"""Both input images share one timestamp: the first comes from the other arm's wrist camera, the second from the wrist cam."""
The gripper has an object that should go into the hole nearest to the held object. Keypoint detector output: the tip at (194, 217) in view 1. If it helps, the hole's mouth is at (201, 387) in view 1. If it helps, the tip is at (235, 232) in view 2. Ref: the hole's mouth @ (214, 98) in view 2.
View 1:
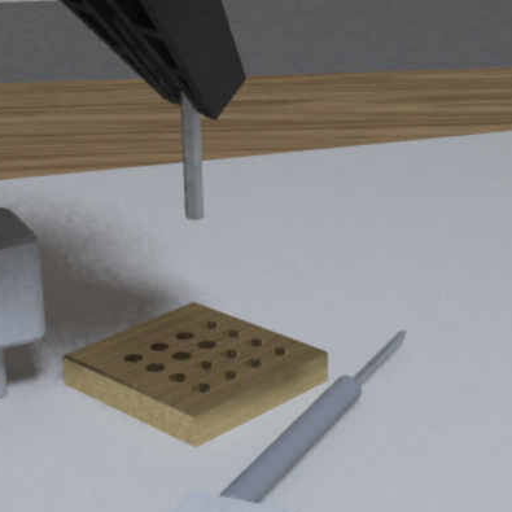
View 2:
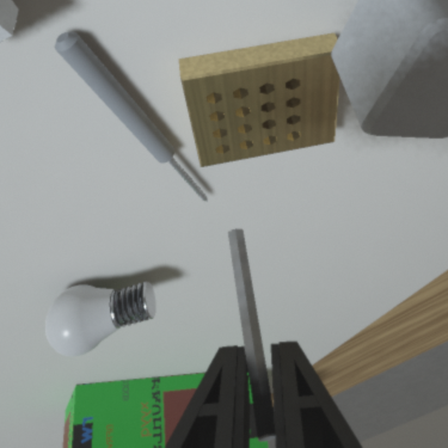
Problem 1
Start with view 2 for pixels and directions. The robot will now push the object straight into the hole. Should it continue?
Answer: Yes. It's lined up and straight, so guide it straight in.
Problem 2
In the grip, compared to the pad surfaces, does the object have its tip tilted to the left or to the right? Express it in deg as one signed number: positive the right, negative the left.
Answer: -7
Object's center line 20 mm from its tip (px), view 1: (190, 120)
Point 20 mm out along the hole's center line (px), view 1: (198, 301)
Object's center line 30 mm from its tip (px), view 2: (261, 396)
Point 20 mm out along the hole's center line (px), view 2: (224, 160)
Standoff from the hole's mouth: 38.1 mm
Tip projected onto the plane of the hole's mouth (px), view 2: (214, 98)
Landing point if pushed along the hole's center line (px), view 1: (201, 387)
